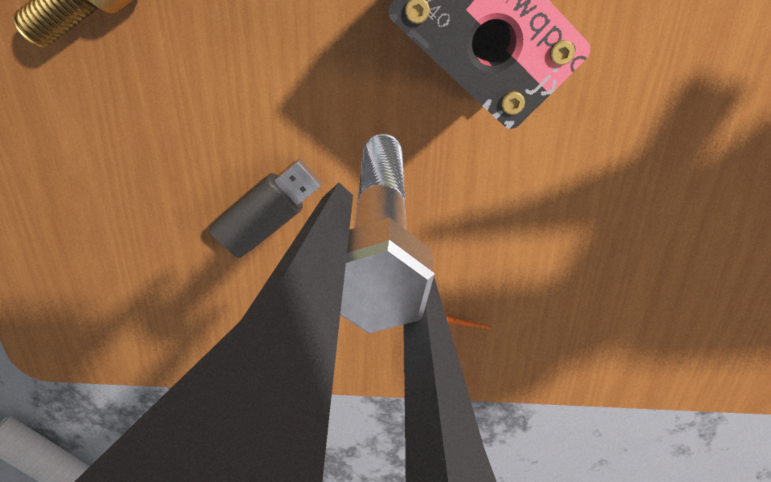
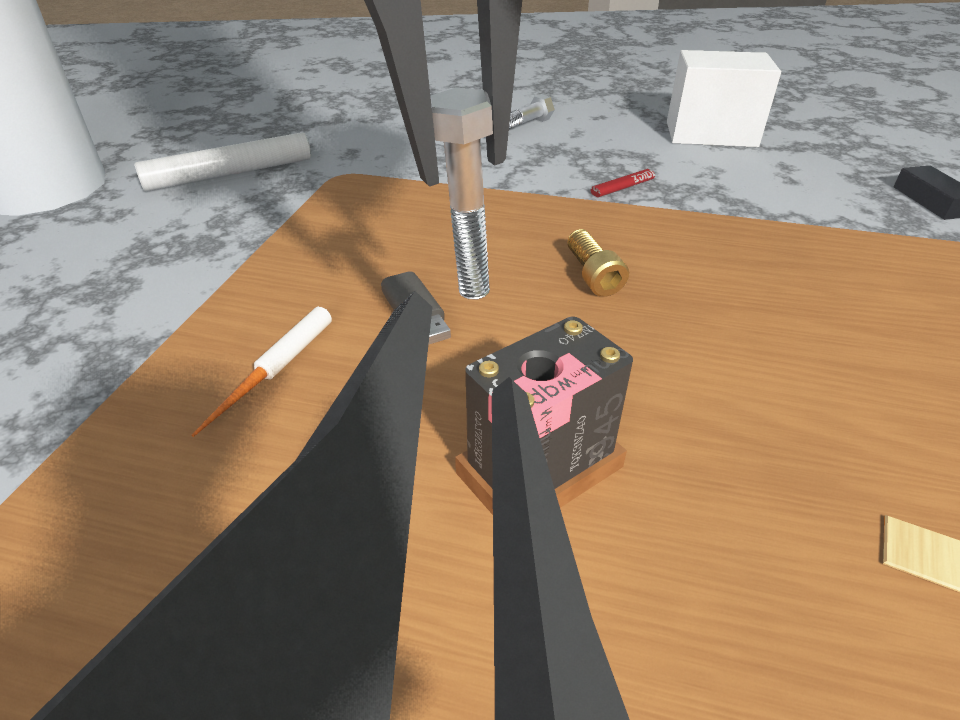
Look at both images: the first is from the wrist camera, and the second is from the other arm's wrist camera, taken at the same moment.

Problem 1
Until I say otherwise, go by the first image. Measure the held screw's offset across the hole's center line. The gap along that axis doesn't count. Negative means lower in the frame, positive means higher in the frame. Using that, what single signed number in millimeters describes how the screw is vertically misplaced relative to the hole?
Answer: -25 mm
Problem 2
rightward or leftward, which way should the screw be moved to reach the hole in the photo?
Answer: rightward
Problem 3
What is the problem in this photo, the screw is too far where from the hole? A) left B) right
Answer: A
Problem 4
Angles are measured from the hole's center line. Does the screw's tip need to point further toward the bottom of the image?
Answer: Yes
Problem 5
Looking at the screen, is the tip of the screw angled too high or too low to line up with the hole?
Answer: Too high
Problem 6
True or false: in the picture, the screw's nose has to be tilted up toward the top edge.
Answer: False
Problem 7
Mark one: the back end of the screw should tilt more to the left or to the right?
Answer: left
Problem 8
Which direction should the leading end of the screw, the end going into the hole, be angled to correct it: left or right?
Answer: right
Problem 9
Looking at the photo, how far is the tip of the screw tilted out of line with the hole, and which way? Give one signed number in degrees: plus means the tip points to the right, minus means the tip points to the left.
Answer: -3°
